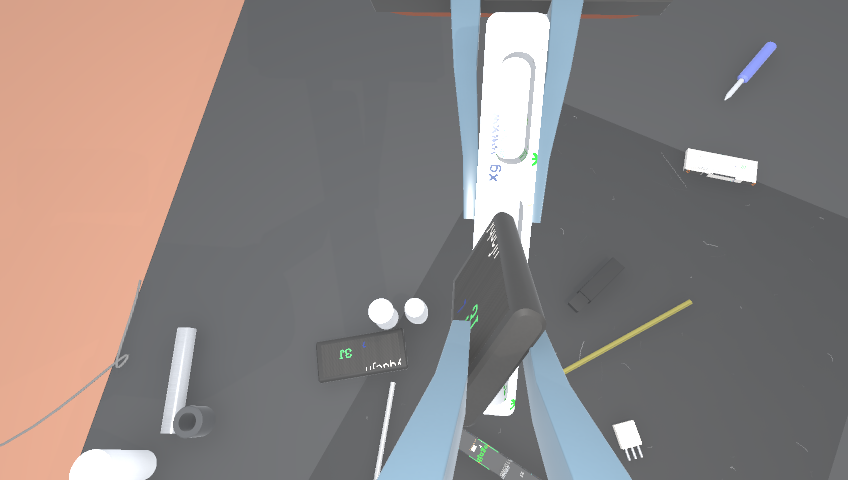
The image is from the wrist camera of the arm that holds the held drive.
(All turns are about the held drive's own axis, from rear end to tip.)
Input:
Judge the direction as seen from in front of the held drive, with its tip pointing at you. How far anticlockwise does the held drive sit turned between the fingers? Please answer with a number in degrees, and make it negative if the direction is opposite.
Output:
+28
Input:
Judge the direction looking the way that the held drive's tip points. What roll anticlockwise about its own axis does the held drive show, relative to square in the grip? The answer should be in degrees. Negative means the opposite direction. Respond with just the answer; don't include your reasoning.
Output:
-28
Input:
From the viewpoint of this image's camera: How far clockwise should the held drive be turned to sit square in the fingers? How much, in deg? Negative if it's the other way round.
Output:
-28
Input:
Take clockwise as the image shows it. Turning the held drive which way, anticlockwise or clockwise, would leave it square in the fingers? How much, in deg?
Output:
anticlockwise, 28 deg
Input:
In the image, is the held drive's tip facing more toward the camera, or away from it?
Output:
away
